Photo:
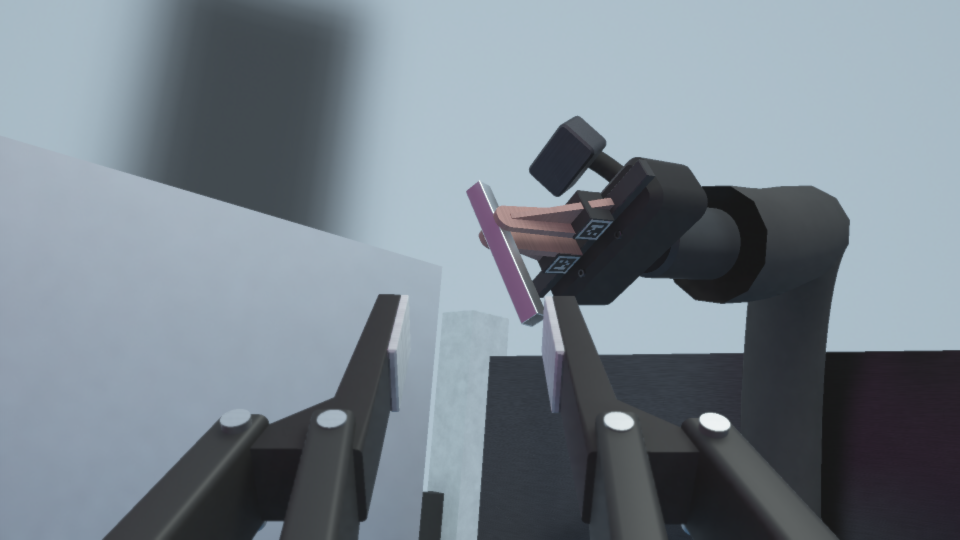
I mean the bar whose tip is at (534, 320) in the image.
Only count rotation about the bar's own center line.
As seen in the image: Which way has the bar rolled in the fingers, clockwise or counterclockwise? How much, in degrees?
clockwise, 22.2°

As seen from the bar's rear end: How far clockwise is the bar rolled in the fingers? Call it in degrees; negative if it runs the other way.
-22.2

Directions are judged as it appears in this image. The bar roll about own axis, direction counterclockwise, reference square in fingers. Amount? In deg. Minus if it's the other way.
-22.2
